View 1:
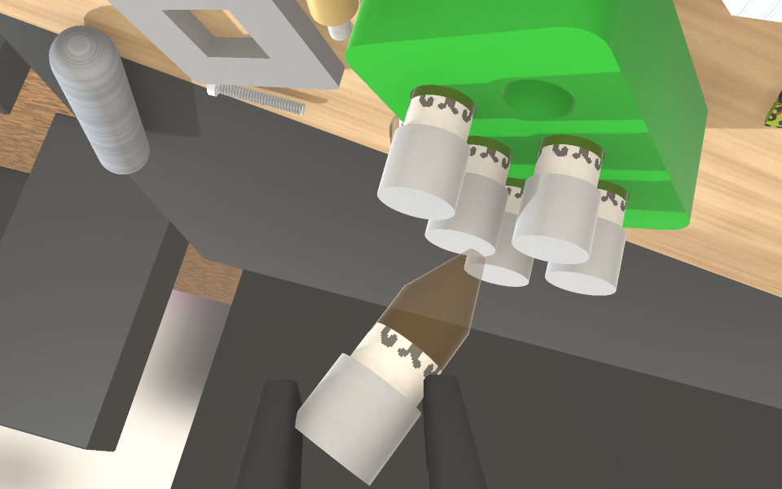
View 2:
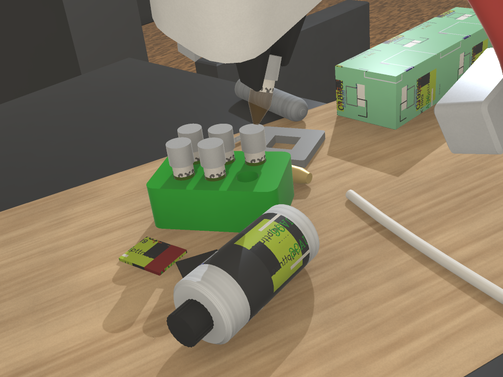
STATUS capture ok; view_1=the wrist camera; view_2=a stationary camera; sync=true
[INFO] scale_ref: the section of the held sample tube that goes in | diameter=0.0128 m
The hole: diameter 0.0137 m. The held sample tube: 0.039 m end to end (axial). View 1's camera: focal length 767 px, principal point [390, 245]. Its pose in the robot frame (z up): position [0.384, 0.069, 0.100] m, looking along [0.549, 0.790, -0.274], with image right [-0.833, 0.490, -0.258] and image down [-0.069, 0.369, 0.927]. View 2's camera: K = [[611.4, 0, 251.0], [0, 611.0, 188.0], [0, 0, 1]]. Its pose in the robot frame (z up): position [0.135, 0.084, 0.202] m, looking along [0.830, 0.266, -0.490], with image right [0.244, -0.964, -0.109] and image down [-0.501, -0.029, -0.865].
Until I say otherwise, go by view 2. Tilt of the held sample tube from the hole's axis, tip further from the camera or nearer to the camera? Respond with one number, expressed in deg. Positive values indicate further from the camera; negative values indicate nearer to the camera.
-15
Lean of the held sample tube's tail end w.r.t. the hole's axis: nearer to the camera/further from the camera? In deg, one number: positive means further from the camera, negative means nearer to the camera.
+15
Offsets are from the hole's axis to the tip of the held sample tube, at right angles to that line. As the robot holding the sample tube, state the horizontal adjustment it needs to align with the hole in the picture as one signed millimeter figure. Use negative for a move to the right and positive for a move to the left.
+8.6 mm
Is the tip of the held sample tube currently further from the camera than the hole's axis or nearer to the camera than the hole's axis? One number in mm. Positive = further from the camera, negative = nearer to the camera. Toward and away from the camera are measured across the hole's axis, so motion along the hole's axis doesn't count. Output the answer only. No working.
-2.8
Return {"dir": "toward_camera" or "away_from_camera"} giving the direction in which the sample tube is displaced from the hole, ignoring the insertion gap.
{"dir": "toward_camera"}
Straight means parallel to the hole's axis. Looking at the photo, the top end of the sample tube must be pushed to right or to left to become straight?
left
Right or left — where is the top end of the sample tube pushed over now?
It is pushed over to the right.
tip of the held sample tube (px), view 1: [477, 254]
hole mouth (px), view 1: [538, 99]
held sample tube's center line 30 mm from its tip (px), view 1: [366, 404]
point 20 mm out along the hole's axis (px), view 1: [515, 197]
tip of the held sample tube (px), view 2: [255, 124]
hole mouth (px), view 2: [247, 176]
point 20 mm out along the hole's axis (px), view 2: [243, 146]
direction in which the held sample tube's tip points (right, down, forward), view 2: [-0.17, 0.95, 0.25]
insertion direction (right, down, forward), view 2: [0.11, 0.86, 0.49]
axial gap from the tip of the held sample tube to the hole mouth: 34.4 mm
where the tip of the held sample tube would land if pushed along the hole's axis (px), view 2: [262, 177]
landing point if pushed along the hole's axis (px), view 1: [521, 72]
